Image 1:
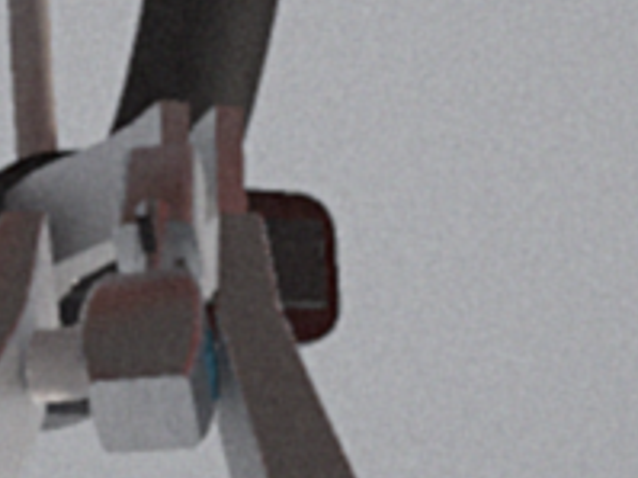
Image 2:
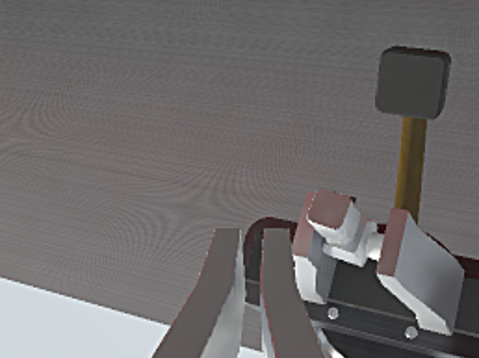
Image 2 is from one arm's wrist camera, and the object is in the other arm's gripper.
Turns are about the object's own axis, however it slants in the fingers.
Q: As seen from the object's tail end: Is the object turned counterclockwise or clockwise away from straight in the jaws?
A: counterclockwise
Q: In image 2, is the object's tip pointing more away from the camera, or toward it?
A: toward
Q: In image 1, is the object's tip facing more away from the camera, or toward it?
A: away
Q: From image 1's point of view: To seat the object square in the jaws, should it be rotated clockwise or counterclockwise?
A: clockwise
